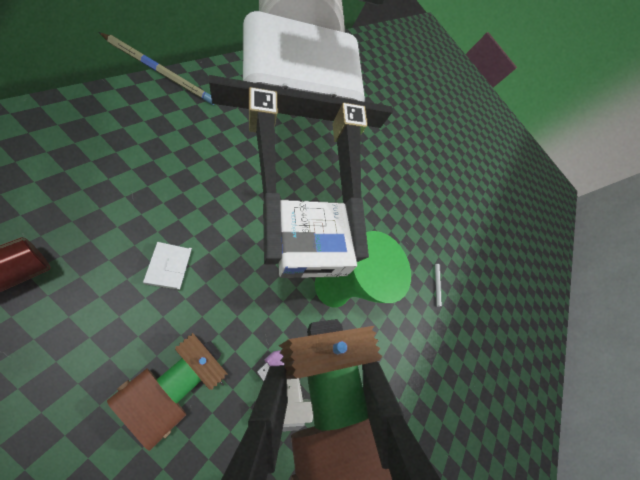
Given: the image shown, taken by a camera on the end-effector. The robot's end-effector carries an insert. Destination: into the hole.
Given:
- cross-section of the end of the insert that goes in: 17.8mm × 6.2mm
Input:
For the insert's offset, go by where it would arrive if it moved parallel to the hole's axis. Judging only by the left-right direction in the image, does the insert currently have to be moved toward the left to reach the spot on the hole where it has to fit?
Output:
No
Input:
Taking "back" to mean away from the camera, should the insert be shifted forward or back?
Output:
back
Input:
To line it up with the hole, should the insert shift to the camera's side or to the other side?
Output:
the other side
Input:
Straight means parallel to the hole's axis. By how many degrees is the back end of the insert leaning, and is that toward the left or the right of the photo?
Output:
3°, toward the right.
